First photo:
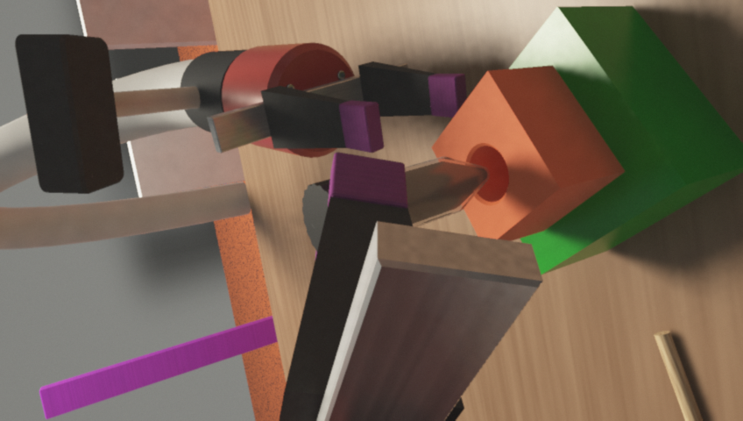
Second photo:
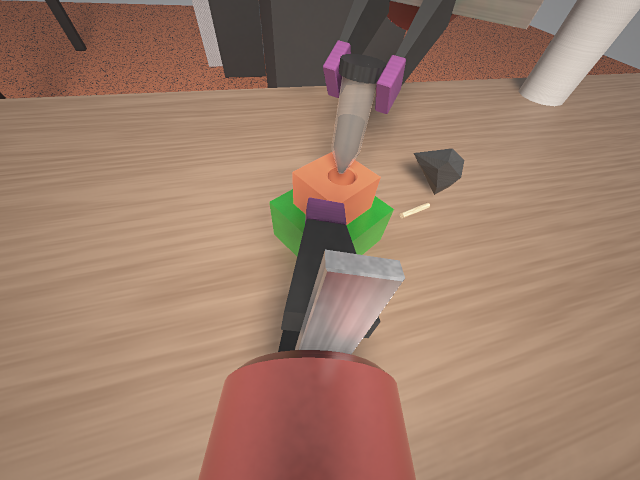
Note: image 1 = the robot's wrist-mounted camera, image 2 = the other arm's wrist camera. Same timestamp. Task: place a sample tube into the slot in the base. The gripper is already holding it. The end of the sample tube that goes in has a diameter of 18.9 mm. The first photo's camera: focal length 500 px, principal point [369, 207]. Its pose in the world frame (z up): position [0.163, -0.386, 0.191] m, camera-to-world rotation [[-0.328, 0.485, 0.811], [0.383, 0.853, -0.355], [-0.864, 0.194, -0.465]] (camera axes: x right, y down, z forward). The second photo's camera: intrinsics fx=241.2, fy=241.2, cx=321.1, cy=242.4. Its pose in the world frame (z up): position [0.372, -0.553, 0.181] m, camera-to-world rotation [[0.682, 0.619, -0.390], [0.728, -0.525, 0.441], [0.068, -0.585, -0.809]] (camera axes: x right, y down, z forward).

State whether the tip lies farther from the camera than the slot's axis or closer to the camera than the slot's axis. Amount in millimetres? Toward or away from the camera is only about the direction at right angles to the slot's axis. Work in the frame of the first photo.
closer, 1 mm
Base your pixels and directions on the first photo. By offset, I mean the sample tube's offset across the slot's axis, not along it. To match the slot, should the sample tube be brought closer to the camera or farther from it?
Farther
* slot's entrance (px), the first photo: [485, 174]
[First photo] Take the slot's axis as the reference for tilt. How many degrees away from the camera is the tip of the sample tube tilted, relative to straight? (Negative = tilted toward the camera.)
3°
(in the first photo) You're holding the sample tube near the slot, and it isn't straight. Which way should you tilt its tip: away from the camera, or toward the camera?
toward
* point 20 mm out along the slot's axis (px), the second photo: [346, 149]
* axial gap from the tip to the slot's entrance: 1 mm
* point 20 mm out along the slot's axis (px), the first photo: [440, 184]
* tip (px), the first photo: [484, 173]
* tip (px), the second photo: [341, 172]
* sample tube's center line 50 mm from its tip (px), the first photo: [365, 211]
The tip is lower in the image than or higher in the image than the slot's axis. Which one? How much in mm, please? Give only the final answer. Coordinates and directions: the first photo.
0 mm
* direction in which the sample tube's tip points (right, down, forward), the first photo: [0.82, -0.26, 0.51]
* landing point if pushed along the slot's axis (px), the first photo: [487, 172]
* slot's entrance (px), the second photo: [341, 174]
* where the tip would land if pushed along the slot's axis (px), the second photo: [340, 173]
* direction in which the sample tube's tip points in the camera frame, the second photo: [-0.12, 0.64, 0.76]
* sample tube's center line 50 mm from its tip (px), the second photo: [357, 93]
